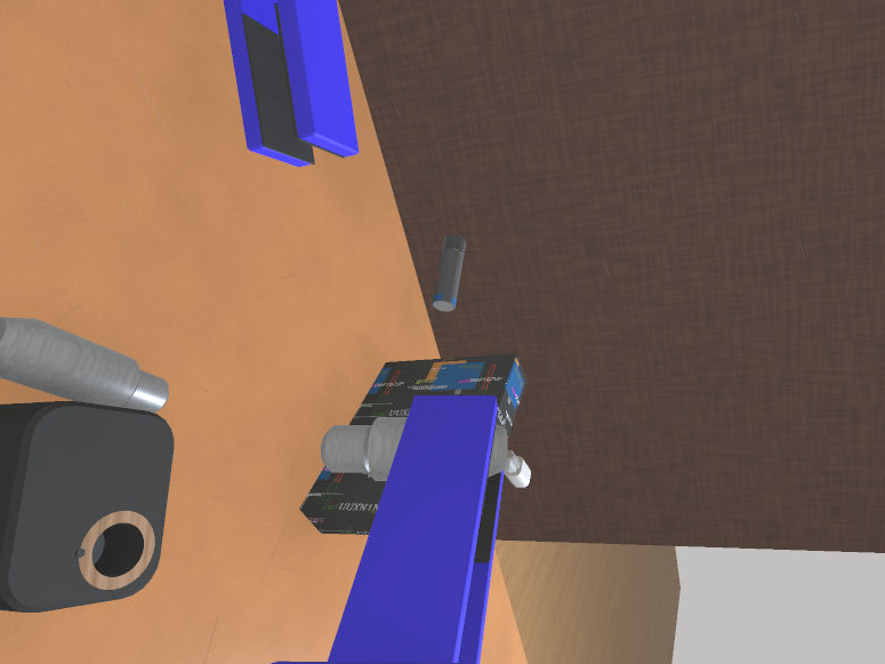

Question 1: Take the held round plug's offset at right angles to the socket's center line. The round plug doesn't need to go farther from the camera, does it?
No, it doesn't.

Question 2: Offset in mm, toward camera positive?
-23.3 mm

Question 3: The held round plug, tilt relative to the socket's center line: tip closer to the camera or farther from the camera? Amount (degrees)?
16° closer

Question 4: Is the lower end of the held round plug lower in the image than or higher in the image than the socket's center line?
higher

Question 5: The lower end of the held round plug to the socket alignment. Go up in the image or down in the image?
down

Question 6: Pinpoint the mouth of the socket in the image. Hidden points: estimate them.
(118, 549)

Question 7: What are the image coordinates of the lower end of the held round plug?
(327, 448)

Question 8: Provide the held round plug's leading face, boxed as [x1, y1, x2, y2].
[320, 432, 334, 465]

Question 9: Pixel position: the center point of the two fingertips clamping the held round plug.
(461, 434)

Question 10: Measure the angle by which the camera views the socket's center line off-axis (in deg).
37

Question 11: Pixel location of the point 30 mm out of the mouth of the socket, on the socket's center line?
(213, 554)

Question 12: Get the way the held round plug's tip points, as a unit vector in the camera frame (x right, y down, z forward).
[-1.00, 0.00, 0.02]

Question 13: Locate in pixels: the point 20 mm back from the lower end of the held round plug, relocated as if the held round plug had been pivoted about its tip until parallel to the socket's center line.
(391, 447)

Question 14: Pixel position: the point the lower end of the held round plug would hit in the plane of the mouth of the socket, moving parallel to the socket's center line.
(211, 450)
